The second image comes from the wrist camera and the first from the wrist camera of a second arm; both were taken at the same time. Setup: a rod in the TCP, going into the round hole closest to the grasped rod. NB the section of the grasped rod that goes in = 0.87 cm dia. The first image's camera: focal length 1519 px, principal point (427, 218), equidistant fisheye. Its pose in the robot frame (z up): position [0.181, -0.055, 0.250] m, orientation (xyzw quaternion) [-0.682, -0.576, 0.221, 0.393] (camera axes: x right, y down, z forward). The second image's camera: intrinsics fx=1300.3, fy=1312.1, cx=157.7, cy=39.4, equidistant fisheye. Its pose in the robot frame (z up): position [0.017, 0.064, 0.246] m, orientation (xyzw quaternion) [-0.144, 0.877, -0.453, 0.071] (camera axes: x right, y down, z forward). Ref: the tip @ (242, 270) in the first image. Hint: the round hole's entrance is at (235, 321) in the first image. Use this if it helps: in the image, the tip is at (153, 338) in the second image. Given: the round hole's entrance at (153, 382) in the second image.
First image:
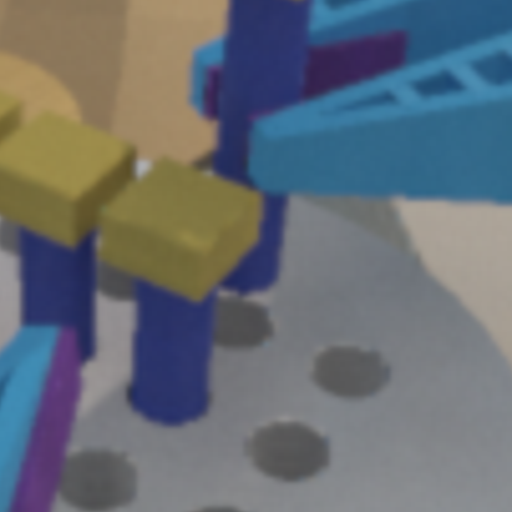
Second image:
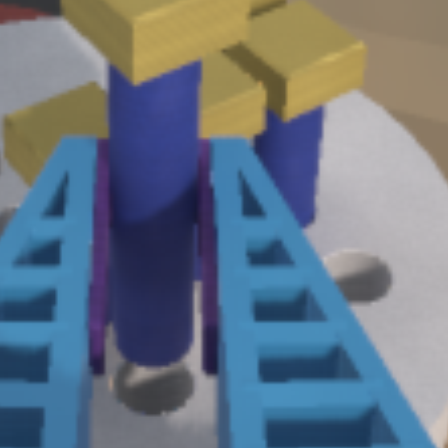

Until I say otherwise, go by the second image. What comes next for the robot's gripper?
It's lined up and straight, so push it straight in.
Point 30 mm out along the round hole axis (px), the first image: (256, 113)
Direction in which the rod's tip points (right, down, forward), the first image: [-0.15, 0.79, 0.60]
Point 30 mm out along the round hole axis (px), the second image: (154, 187)
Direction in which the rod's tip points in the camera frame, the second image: [0.00, 0.82, 0.58]
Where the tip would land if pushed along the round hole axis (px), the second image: (153, 383)
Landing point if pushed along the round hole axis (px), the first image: (237, 321)
